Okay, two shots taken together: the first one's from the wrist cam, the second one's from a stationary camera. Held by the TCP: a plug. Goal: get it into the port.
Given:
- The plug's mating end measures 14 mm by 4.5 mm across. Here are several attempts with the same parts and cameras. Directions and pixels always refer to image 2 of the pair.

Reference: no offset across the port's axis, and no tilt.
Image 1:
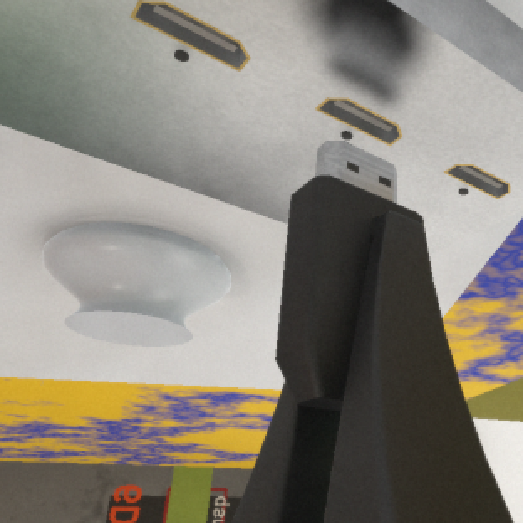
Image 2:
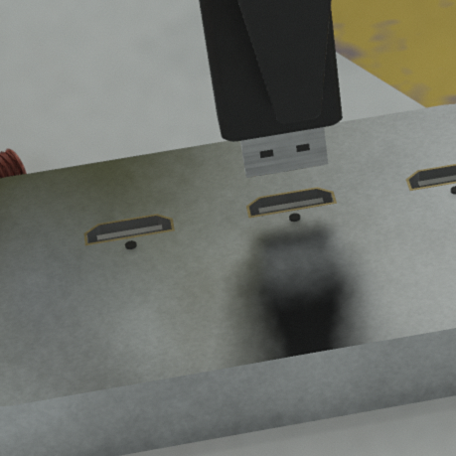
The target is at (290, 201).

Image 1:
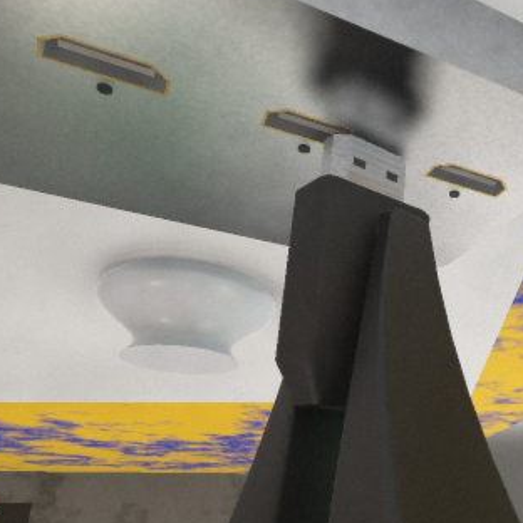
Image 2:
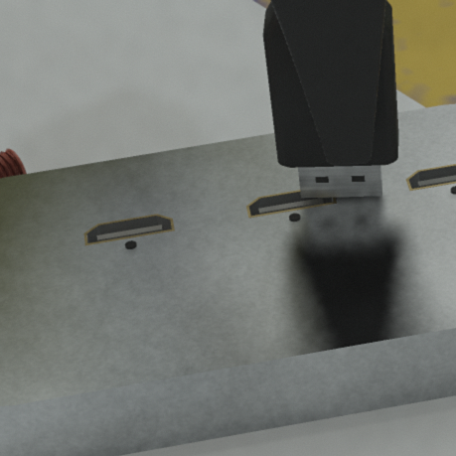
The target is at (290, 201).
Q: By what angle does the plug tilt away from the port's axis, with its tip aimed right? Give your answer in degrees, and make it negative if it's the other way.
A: -1
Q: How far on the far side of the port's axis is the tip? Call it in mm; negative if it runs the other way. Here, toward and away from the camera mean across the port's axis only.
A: +1
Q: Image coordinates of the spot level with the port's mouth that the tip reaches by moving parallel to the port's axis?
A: (342, 192)

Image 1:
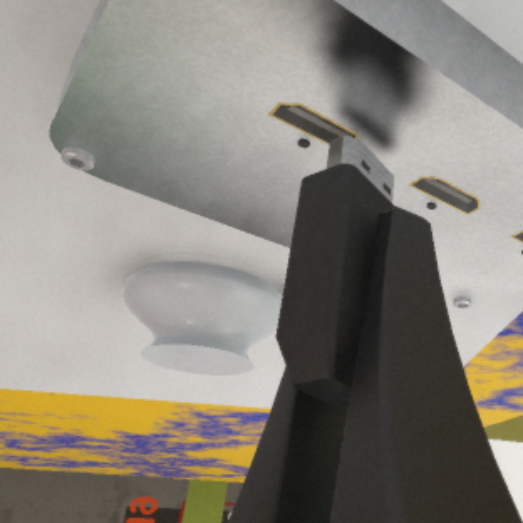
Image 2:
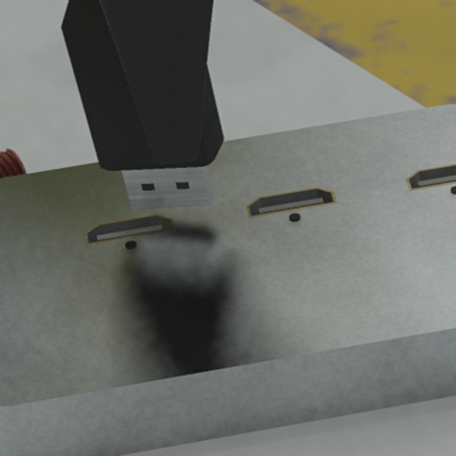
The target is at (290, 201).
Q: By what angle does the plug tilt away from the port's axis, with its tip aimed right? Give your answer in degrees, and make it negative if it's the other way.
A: +4
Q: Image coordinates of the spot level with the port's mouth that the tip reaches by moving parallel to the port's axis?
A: (176, 215)

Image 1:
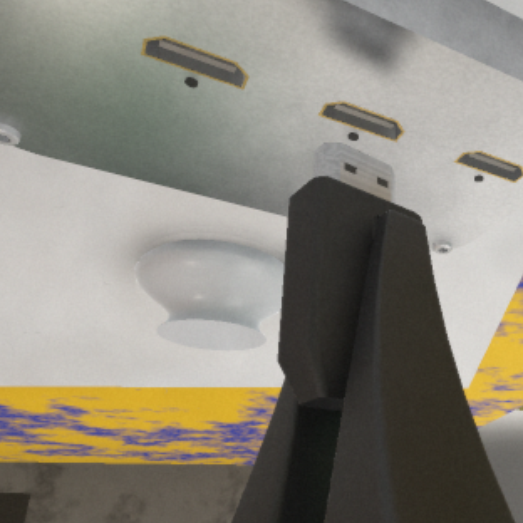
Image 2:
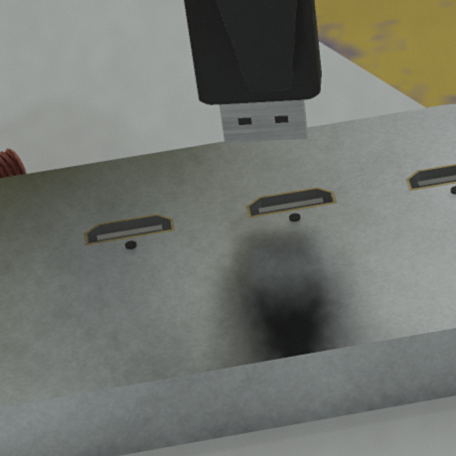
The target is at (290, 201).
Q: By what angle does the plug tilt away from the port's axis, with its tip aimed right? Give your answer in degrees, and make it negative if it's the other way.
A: -1
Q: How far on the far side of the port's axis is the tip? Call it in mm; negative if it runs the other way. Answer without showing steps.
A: +4
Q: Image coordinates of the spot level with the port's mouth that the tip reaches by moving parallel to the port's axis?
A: (274, 190)
